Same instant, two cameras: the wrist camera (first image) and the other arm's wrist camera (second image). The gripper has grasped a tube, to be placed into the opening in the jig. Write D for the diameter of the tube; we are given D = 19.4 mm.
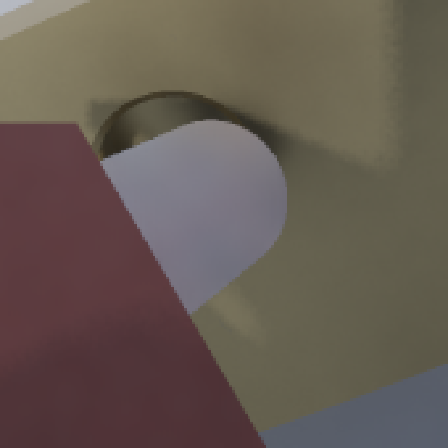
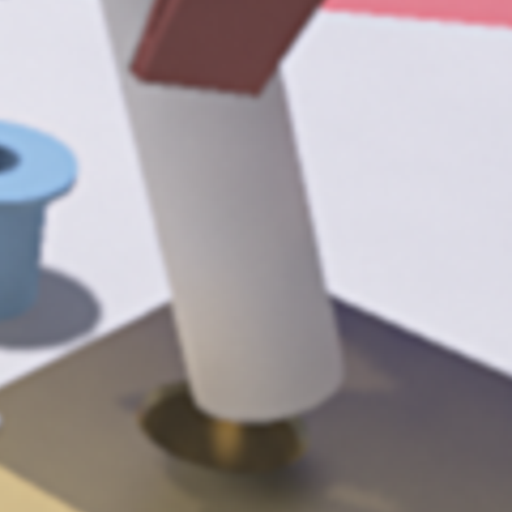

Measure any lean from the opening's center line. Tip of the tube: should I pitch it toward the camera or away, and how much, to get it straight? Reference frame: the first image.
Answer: Toward, 7°
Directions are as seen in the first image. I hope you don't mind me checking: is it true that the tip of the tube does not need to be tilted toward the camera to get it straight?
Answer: No
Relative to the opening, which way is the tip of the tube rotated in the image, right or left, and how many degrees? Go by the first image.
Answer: Right, 18 degrees
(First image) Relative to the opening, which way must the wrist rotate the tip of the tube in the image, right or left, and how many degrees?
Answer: Left, 18 degrees
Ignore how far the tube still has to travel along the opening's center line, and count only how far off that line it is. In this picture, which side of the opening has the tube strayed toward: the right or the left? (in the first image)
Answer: It has strayed toward the right.
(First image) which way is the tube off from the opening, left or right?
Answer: right
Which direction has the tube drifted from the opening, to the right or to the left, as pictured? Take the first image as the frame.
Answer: It has drifted to the right.
